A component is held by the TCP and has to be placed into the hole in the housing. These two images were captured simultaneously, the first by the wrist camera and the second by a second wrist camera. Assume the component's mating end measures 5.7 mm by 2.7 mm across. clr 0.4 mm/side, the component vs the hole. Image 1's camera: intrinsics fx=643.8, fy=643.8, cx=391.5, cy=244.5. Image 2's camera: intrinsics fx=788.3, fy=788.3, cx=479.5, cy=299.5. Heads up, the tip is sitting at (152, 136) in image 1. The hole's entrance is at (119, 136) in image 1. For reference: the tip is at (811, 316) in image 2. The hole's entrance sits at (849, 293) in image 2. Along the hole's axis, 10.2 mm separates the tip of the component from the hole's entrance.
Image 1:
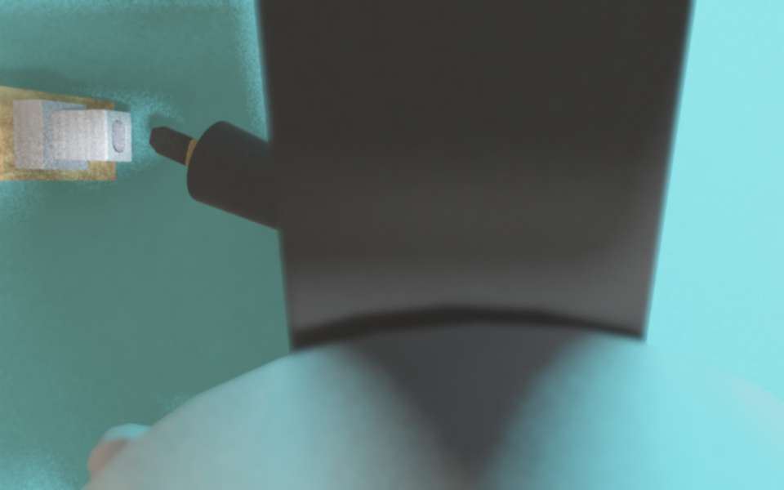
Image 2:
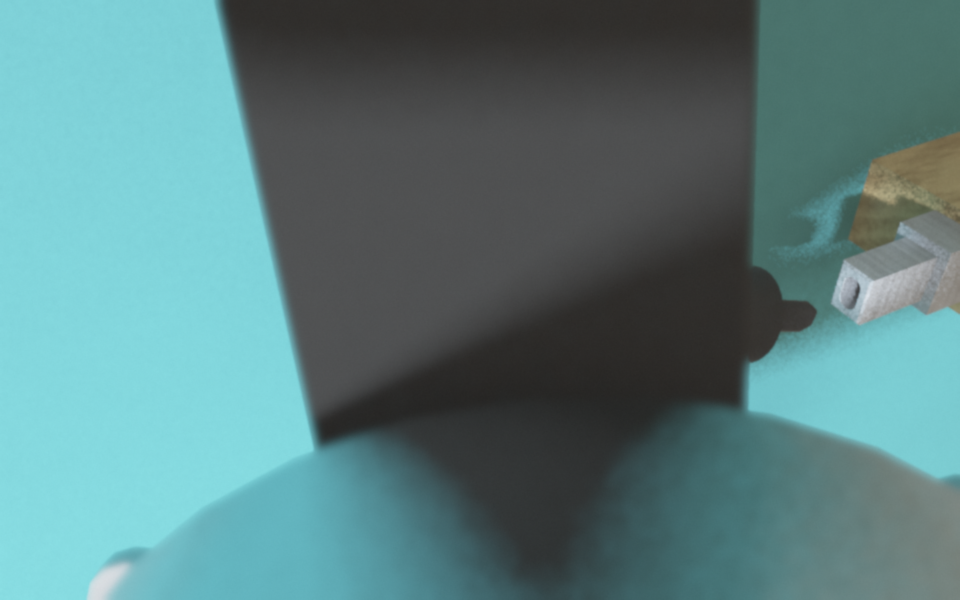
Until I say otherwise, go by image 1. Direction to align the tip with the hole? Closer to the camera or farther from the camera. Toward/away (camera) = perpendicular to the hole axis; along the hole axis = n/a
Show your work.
Image 1: tip at (152, 136), hole at (119, 136)
Image 2: tip at (811, 316), hole at (849, 293)
Let g be the gap along the axis, d the offset away from image 1's camera, and s the offset downward in image 1
s ≈ -0.1 mm
In image 1 it looks 5.9 mm out along the axis: 0.7 g + 0.71 d = 5.9
In image 2 it looks 1.4 mm across the axis (down is positive): -0.74 d - 0.67 s = 1.4
Solving: g = 10.3 mm, d = -1.8 mm
=> Farther
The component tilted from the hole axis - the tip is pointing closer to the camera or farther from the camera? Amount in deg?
Closer, 5°
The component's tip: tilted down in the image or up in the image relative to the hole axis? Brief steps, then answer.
Tip at (152, 136)
20 mm back along its center line: (240, 173)
If it were straight, that would be at (239, 136)
The difference has a component of 37.4 px down in the image
At about 5.57 px/mm, that's 37.4 / 5.57 = 6.7 mm
Its back end leans asin(6.7 / 20) = 20° that way, so its tip points up in the image
=> Up
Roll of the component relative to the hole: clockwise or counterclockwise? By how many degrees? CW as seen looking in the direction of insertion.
Counterclockwise, 7°
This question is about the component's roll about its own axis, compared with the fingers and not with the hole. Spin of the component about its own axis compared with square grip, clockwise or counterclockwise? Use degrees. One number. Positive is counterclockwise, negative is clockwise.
-9
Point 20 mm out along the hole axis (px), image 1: (200, 136)
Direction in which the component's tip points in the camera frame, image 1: [-0.89, -0.38, 0.23]
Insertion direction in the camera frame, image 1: [-0.92, -0.07, 0.38]
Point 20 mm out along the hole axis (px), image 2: (757, 328)
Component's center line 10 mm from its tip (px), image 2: (765, 315)
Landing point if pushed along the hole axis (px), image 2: (857, 298)
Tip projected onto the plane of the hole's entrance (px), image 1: (112, 136)
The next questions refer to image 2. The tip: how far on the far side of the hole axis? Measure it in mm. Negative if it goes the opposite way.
-1.2
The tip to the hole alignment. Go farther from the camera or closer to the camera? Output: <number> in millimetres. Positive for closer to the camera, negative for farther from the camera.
-1.2
